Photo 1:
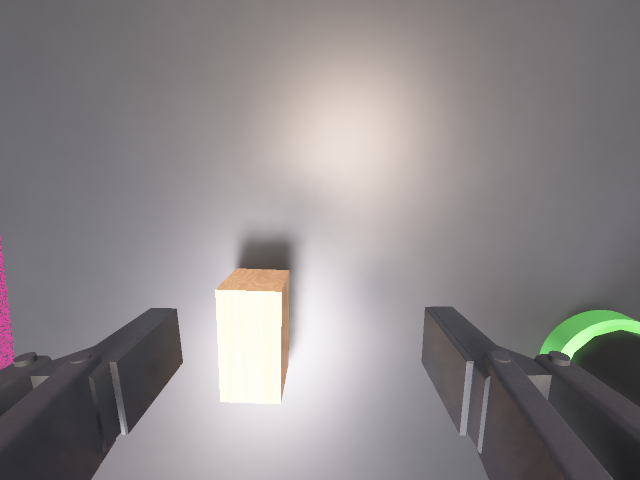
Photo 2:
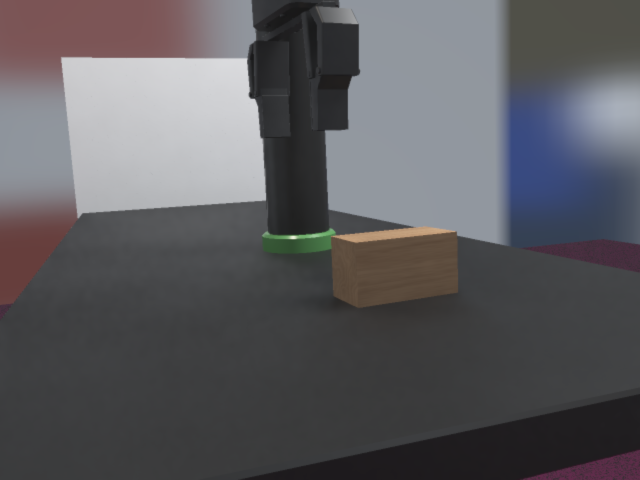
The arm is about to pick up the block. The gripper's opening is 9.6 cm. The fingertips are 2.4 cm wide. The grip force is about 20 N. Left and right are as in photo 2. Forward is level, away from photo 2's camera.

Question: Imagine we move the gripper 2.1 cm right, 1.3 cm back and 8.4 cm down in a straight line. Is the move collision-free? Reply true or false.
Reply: true
